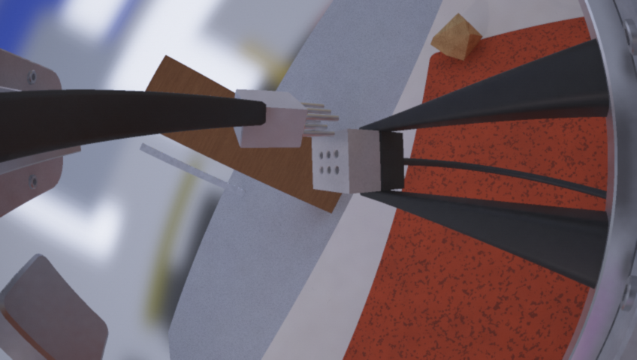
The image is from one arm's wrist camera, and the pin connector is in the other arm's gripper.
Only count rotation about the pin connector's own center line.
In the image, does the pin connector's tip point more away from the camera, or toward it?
Away

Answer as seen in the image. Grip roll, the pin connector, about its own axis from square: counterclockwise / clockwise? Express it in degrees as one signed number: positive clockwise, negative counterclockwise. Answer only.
23

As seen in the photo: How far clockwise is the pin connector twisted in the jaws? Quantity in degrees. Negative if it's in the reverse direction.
23

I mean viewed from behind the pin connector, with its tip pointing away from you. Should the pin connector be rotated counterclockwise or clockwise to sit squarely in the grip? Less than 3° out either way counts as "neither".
Counterclockwise
